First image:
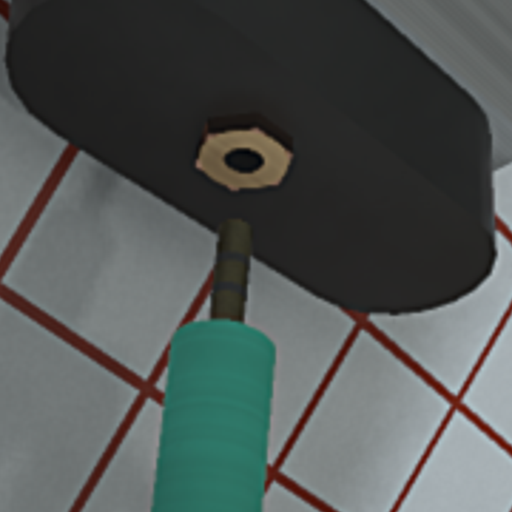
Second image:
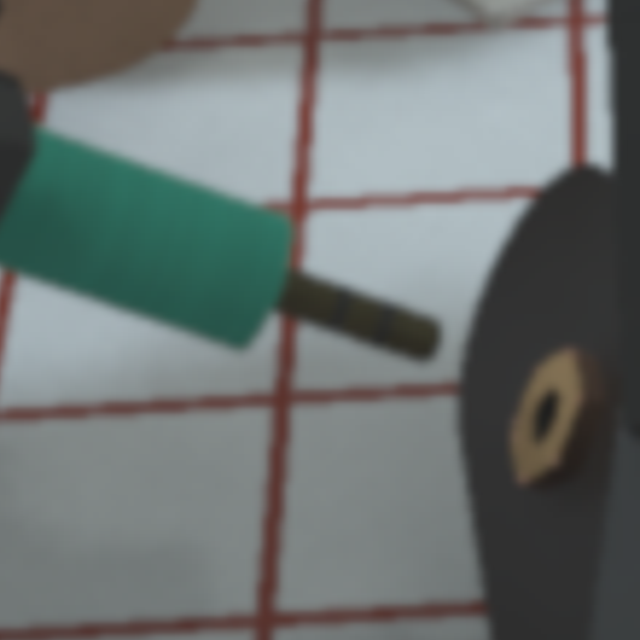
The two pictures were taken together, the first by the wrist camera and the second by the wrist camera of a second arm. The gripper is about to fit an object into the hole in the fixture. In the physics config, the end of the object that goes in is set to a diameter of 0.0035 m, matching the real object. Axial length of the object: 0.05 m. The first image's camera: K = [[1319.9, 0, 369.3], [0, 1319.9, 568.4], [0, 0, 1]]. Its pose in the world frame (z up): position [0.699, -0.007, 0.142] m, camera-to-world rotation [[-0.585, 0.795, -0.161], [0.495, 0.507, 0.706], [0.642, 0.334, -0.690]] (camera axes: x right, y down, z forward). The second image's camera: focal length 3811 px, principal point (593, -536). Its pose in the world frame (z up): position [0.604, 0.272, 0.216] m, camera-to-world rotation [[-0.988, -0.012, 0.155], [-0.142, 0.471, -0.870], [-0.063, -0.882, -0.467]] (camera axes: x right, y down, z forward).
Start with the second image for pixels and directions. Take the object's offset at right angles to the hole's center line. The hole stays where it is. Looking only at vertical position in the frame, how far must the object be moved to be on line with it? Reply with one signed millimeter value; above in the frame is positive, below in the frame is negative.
-2.2 mm
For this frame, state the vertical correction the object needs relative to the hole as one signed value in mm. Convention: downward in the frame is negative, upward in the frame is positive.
-2.2 mm
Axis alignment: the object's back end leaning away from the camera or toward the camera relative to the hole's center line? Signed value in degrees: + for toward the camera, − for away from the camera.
-3.2
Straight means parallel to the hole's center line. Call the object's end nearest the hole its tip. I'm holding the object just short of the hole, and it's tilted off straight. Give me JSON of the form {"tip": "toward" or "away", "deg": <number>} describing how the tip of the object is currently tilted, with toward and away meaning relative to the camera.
{"tip": "toward", "deg": 3.2}
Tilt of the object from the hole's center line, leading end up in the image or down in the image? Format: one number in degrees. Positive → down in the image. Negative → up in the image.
-0.6
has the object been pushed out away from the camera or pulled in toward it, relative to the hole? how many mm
pushed out away from the camera, 0.9 mm
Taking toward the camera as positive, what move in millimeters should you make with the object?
0.9 mm
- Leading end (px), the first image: (236, 225)
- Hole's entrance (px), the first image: (244, 160)
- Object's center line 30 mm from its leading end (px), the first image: (208, 498)
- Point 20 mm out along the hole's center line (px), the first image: (238, 326)
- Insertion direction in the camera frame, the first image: [-0.01, -0.94, 0.35]
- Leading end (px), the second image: (435, 343)
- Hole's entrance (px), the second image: (545, 415)
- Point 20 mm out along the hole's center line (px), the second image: (305, 329)
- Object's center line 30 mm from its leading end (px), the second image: (57, 210)
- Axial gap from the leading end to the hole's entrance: 9.8 mm
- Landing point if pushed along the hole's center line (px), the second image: (550, 385)
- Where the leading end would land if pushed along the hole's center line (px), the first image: (239, 145)
